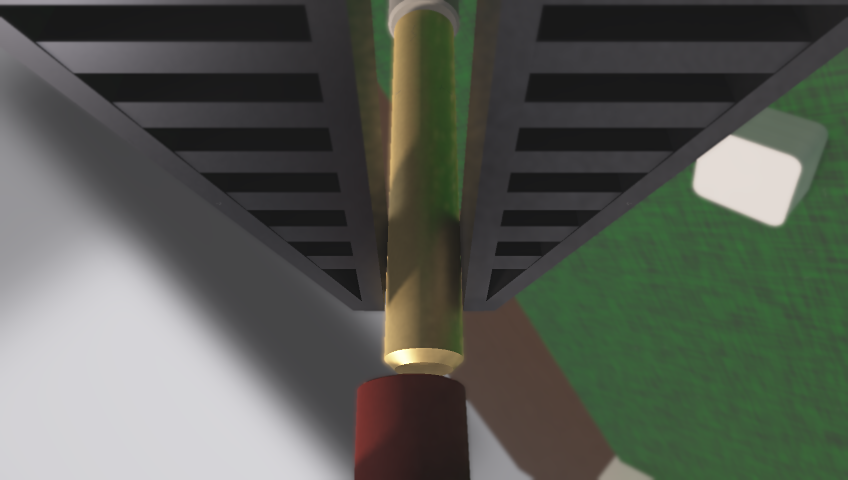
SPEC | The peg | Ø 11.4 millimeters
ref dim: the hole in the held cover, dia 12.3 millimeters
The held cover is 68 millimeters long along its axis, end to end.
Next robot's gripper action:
Swing the held cover's rear end 3 degrees farther from the camera, pivoting on its leading end. Shift the held cover 1.8 mm right and 4.4 mm closer to the camera. Then slide it straight on.
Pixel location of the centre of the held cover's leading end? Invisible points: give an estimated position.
(411, 389)
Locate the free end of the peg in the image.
(424, 370)
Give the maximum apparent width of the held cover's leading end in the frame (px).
108 px
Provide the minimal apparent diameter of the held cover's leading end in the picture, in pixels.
31 px
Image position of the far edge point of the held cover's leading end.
(411, 403)
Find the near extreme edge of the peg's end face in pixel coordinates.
(424, 362)
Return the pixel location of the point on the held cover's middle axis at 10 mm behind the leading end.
(412, 460)
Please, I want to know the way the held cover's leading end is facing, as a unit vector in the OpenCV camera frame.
[-0.02, -0.87, 0.50]
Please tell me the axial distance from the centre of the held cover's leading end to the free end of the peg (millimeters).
1.7 mm
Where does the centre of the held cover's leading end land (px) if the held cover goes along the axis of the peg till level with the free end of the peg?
(411, 377)
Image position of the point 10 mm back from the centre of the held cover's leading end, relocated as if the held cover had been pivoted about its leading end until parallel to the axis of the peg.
(410, 461)
